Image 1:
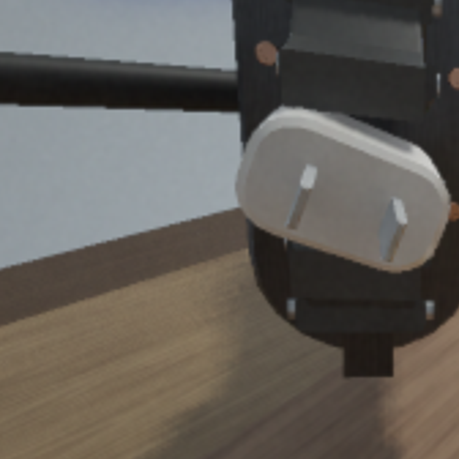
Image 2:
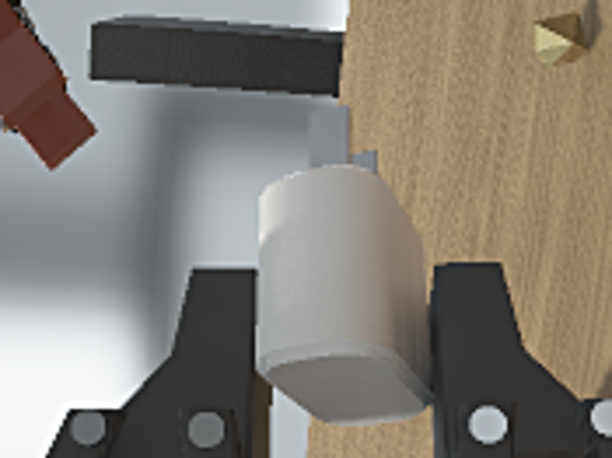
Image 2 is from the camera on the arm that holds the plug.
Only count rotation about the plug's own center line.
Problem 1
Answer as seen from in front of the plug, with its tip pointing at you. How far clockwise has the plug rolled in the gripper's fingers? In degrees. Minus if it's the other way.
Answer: 19
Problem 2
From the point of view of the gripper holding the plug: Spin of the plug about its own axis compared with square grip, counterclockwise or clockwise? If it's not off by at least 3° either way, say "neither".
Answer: Counterclockwise
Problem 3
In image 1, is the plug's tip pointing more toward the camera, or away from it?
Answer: Toward
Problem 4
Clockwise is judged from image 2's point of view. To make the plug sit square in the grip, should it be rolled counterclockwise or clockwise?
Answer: Clockwise
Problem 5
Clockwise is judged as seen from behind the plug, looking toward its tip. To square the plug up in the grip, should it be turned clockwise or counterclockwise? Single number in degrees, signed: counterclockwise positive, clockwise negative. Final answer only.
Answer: -19
